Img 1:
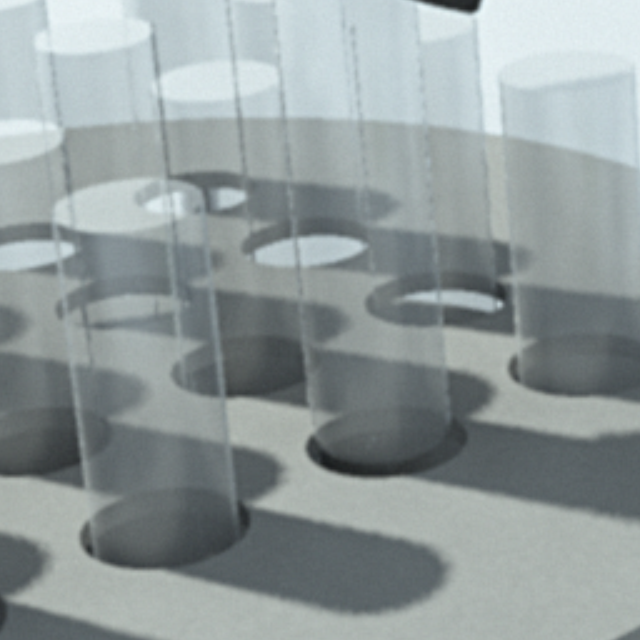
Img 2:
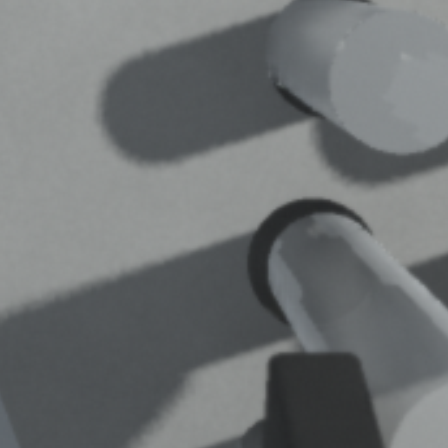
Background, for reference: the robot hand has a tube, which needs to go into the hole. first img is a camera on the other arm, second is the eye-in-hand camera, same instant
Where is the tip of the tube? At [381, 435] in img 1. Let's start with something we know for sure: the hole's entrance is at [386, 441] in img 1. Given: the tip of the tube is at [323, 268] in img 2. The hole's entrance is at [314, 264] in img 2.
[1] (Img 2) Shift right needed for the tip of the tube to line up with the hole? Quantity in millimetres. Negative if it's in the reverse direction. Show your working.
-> Tip at [323, 268], hole at [314, 264]
Gap along the axis ≈ 0.2 mm
Pushed straight in, it lands at [323, 267]
Its miss has a component of 9.2 px right
Scale that way ≈ 9.19 px/mm
Offset = 9.2 / 9.19 = 1.0 mm
Answer: -1.0
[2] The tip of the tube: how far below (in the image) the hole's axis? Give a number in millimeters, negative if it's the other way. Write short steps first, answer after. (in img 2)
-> Tip at [323, 268], hole at [314, 264]
Gap along the axis ≈ 0.2 mm
Pushed straight in, it lands at [323, 267]
Its miss has a component of 3.3 px down in the image
Scale that way ≈ 9.14 px/mm
Offset = 3.3 / 9.14 = 0.4 mm
Answer: 0.4
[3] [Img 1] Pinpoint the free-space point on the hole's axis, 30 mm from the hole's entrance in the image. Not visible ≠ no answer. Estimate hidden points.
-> [359, 125]
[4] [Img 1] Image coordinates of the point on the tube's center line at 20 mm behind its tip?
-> [363, 227]
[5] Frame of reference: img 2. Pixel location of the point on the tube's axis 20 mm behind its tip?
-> [366, 323]
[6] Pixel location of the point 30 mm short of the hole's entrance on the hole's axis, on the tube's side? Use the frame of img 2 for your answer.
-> [381, 353]
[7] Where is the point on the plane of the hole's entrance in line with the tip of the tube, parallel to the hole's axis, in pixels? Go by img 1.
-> [382, 437]
